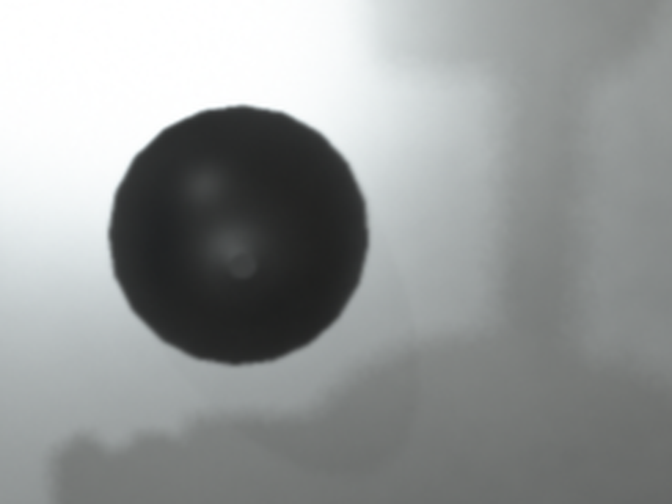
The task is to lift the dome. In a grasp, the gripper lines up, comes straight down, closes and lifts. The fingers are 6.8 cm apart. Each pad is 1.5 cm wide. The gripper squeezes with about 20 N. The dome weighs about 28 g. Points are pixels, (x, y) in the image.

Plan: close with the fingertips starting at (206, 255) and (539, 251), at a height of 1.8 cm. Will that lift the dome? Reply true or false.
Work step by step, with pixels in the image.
Way in: a finger hits the dome at (204, 263).
Answer: false
